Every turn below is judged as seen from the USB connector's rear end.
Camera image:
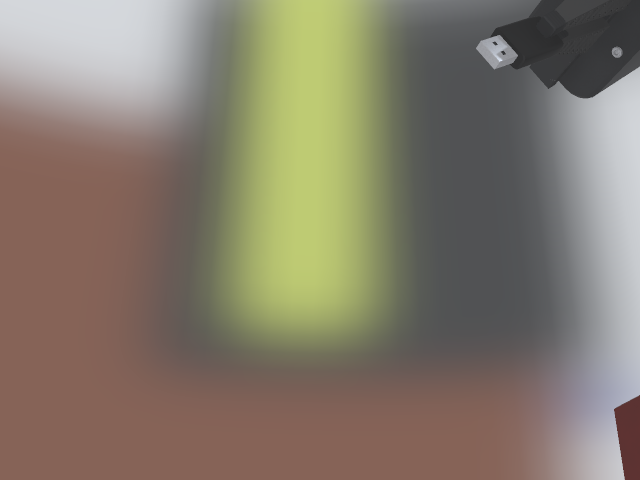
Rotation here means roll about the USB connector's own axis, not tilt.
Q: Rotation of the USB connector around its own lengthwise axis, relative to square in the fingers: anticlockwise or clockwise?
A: Clockwise
